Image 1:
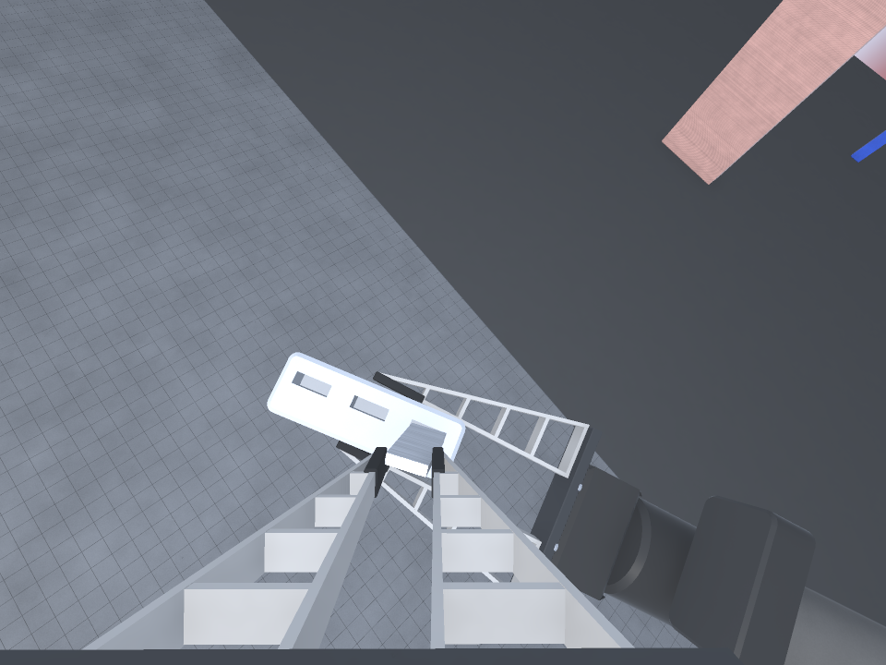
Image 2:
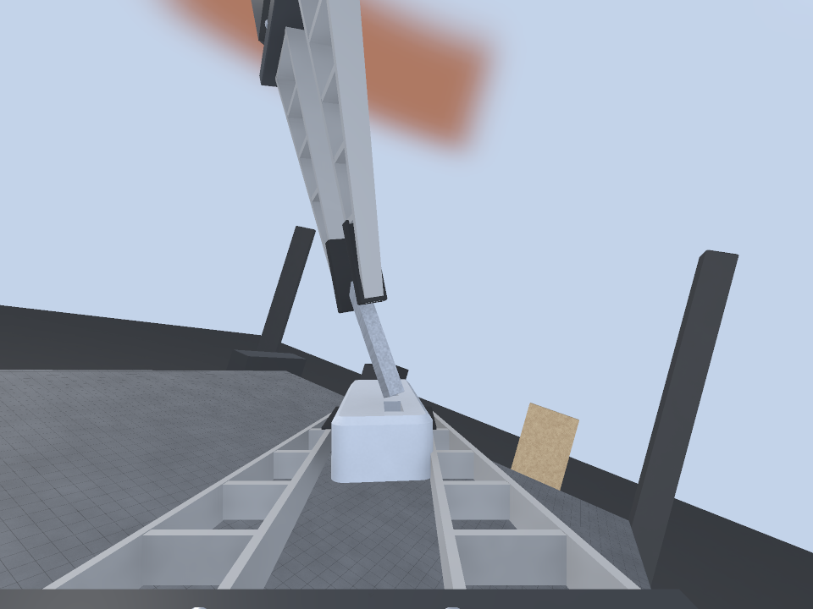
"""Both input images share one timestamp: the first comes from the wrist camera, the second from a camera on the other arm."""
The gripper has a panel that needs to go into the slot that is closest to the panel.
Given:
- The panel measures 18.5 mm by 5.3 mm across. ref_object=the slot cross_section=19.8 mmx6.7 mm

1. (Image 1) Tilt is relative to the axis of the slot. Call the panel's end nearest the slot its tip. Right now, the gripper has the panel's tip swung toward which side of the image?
Right

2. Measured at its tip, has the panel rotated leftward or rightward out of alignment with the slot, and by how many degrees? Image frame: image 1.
Rightward, 15°

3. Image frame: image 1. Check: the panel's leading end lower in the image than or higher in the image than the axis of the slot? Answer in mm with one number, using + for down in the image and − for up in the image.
-0.2

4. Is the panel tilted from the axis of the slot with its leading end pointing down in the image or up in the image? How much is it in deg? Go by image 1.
14° up

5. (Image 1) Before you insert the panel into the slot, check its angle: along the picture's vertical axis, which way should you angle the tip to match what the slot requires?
Down

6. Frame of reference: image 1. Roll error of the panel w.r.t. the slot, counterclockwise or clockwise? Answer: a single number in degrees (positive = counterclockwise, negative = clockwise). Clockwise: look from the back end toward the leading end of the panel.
8

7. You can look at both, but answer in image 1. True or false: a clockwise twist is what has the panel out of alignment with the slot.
False

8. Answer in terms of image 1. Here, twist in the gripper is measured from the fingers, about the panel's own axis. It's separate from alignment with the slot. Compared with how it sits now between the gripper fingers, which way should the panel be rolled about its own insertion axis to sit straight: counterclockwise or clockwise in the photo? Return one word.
counterclockwise

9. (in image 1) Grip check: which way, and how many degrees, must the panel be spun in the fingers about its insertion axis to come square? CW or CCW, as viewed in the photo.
CCW 13°
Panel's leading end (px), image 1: (427, 432)
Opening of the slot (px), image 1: (426, 432)
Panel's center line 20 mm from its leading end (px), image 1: (419, 445)
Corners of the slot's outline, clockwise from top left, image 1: (412, 419), (446, 433), (441, 445), (407, 431)
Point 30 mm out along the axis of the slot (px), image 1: (430, 435)
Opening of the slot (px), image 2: (393, 406)
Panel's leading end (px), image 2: (393, 395)
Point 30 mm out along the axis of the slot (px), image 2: (392, 325)
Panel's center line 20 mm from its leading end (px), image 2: (376, 344)
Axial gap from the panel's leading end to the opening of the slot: 4.0 mm
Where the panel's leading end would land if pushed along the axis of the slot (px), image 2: (393, 406)
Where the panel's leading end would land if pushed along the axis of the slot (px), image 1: (427, 432)
